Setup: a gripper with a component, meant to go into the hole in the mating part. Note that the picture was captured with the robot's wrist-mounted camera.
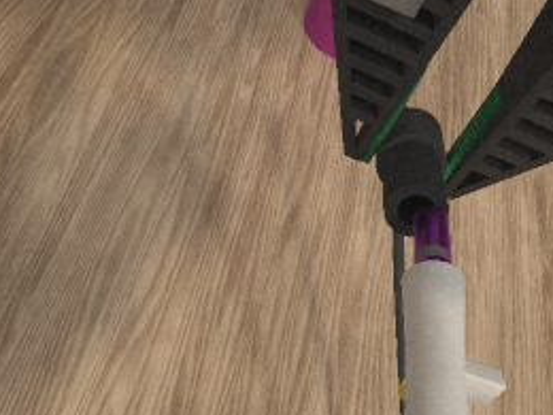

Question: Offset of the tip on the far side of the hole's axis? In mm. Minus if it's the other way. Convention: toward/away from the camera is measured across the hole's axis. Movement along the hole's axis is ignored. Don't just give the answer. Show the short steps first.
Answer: Tip at (431, 218), hole at (416, 211)
Gap along the axis ≈ 0.7 mm
Pushed straight in, it lands at (431, 216)
Its miss has a component of 6.5 px away from the camera
Scale that way ≈ 4.03 px/mm
Offset = 6.5 / 4.03 = 1.6 mm
Answer: 1.6
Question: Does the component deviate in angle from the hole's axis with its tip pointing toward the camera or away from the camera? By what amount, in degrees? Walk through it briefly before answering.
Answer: If it were straight, the component would be seen about 36° from end-on
It's seen about 44° from end-on
Its rear end leans 44 - 36 = 8° away from the camera, so its tip points toward the camera
Answer: Toward, 8 degrees
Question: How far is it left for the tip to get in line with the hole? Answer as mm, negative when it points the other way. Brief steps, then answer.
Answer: Tip at (431, 218), hole at (416, 211)
Gap along the axis ≈ 0.7 mm
Pushed straight in, it lands at (431, 216)
Its miss has a component of 14.4 px right
Scale that way ≈ 4.95 px/mm
Offset = 14.4 / 4.95 = 2.9 mm
Answer: 2.9
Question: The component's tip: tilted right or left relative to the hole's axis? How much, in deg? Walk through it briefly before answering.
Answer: Tip at (431, 218)
30 mm back along its center line: (434, 344)
If it were straight, that would be at (445, 327)
The difference has a component of 13.1 px left
At about 6.15 px/mm, that's 13.1 / 6.15 = 2.1 mm
Its rear end leans asin(2.1 / 30) = 4° that way, so its tip points right
Answer: Right, 4 degrees
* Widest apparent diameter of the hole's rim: 37 px
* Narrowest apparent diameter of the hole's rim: 30 px
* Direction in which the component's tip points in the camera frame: [0.06, -0.64, 0.77]
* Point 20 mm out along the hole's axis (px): (422, 277)
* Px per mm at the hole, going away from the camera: 4.0
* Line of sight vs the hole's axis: 35 degrees
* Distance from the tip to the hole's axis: 3.3 mm
